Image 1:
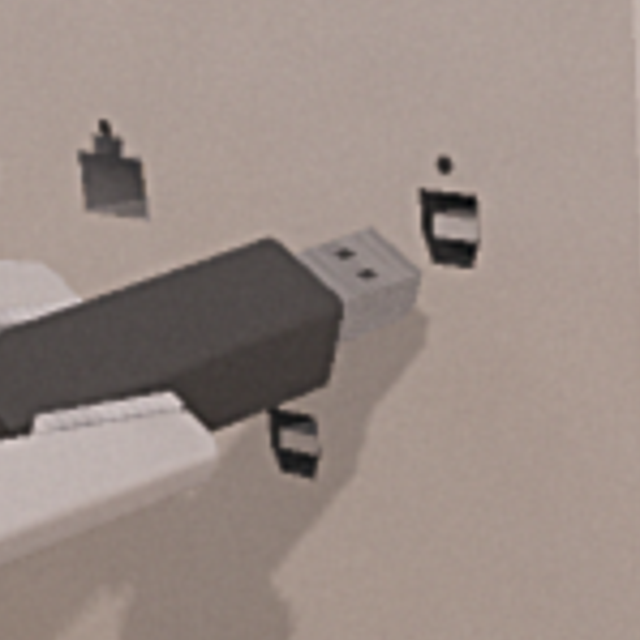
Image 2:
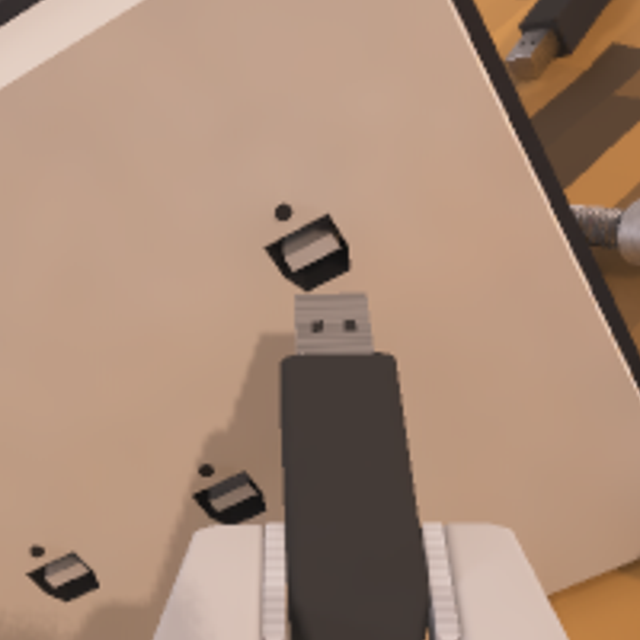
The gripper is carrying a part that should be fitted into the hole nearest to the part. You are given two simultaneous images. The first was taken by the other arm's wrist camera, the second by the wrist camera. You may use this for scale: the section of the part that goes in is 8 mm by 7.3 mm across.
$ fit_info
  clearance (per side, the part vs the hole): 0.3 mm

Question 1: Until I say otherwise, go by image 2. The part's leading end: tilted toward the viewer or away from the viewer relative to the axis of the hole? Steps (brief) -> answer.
If it were straight, the part would be seen about 33° from end-on
It's seen about 41° from end-on
Its tail end leans 41 - 33 = 8° away from the viewer, so its leading end points toward the viewer
=> Toward
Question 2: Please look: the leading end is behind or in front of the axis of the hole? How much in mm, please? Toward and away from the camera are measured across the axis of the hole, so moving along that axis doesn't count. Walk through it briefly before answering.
Image 2: leading end at (329, 317), hole at (312, 256)
Image 1: leading end at (392, 276), hole at (450, 229)
Let g be the gap along the axis, d the offset away from image 2's camera, and s the offset to the right in image 2
s ≈ 1.3 mm
In image 2 it looks 7.0 mm out along the axis: 0.5 g + 0.87 d - 0.01 s = 7.0
In image 1 it looks 6.9 mm out along the axis: 0.72 g + 0.43 d - 0.54 s = 6.9
Solving: g = 8.7 mm, d = 3.0 mm
=> Behind, 3.0 mm
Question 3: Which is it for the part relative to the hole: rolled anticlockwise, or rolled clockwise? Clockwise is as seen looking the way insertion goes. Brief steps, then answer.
Across its leading end, its midline runs from (294, 318) to (365, 316)
Matched to the hole, that would run from (299, 331) to (361, 303)
So it's rolled about 30° clockwise
=> Clockwise
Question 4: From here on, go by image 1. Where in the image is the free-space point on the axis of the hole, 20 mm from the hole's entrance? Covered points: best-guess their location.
(306, 261)
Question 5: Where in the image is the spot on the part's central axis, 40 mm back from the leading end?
(62, 401)
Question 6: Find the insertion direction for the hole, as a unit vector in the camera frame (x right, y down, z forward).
[0.62, -0.31, 0.72]
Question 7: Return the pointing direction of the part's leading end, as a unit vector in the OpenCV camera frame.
[0.67, -0.41, 0.62]
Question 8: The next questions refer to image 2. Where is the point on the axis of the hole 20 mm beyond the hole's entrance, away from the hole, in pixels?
(321, 352)
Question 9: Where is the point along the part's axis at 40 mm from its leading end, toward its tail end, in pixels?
(356, 608)
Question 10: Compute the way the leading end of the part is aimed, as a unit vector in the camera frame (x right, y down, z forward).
[-0.05, -0.73, 0.68]
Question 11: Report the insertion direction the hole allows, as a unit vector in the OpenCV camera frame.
[-0.05, -0.63, 0.78]
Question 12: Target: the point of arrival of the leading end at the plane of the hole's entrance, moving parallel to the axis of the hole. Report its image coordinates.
(325, 278)
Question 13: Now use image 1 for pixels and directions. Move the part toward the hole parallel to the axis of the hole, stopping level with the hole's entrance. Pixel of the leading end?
(451, 262)
